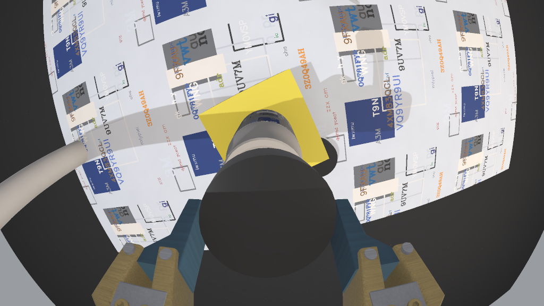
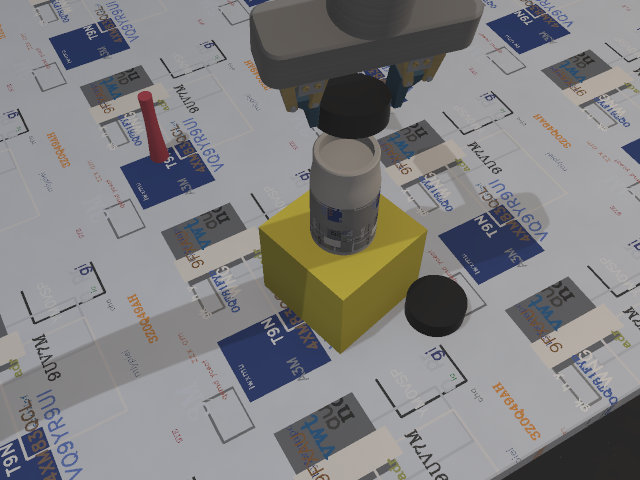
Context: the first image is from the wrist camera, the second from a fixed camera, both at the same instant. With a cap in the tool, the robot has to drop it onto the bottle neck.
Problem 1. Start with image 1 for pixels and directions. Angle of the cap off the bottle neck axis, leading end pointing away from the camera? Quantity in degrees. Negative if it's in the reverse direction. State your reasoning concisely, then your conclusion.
Leading end at (266, 206)
10 mm back along its center line: (267, 215)
If it were straight, that would be at (266, 218)
The difference has a component of 3.2 px nearer to the camera
At about 1.85 px/mm, that's 3.2 / 1.85 = 1.7 mm
Its rear end leans asin(1.7 / 10) = 10° that way, so its leading end points further from the camera
Answer: 10
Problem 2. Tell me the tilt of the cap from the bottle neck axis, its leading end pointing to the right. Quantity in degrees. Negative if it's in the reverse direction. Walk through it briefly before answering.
Leading end at (266, 206)
10 mm back along its center line: (267, 215)
If it were straight, that would be at (266, 218)
The difference has a component of 1.4 px to the right
At about 2.3 px/mm, that's 1.4 / 2.3 = 0.6 mm
Its rear end leans asin(0.6 / 10) = 3° that way, so its leading end points to the left
Answer: -3
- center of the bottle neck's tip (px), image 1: (263, 178)
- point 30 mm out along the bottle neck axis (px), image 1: (262, 205)
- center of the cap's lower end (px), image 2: (350, 116)
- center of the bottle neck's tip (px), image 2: (346, 149)
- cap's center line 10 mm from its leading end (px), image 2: (351, 104)
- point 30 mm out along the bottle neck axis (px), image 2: (348, 121)
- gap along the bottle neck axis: 33.2 mm
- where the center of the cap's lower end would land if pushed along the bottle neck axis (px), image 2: (348, 148)
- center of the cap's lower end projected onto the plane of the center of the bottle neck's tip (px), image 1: (266, 177)
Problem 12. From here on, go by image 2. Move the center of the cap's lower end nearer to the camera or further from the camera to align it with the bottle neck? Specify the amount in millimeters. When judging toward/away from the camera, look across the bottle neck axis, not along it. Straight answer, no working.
2.0 mm nearer
